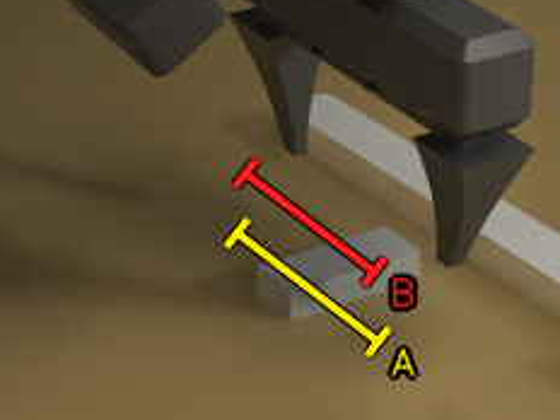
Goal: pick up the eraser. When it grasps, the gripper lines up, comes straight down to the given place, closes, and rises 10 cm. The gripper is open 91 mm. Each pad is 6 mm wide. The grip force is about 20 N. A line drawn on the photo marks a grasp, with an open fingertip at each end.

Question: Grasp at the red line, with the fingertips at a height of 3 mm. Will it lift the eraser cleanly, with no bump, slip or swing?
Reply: No.
